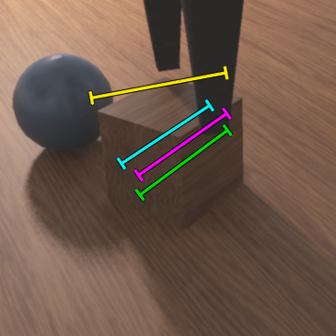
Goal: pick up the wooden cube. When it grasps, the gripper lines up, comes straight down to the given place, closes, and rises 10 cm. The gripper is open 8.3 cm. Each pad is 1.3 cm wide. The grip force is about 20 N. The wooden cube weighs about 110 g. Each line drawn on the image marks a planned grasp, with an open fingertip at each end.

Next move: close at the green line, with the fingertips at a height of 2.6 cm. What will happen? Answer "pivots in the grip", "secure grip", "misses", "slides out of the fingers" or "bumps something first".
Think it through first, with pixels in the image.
Open fingertips: (139, 194) and (227, 130)
Way in: clear.
The fingers overlap it by 3.0 cm from their tips.
Width at the pads: 5.6 cm
Once gripped, the pads press on it head-on.
Weight: about 110 g
Center of mass: (174, 149), 1.1 cm horizontally from the middle of where it's gripped
The pads can hold that.
Answer: secure grip
